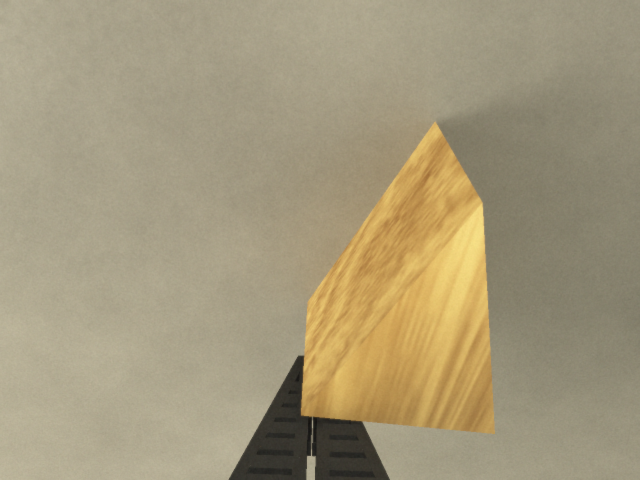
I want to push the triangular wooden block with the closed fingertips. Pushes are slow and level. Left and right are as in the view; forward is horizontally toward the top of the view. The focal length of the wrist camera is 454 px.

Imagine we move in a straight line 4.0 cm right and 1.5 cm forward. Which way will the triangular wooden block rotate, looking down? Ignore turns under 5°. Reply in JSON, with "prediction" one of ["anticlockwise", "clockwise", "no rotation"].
{"prediction": "anticlockwise"}
